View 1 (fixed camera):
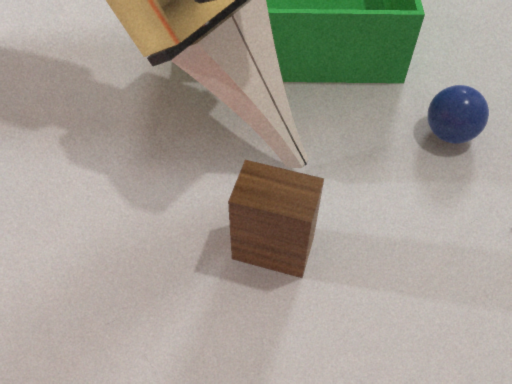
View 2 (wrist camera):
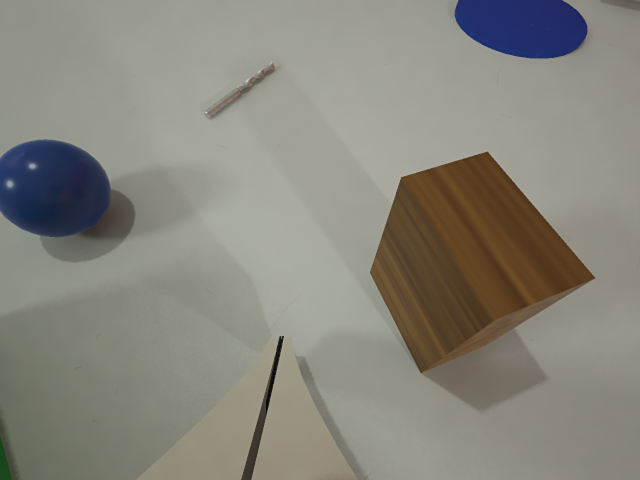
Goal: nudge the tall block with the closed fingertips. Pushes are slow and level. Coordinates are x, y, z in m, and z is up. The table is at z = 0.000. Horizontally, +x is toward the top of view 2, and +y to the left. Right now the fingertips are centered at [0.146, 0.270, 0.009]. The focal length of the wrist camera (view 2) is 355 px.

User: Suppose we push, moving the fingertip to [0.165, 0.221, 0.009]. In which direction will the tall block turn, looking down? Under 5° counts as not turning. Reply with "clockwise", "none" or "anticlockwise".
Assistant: none
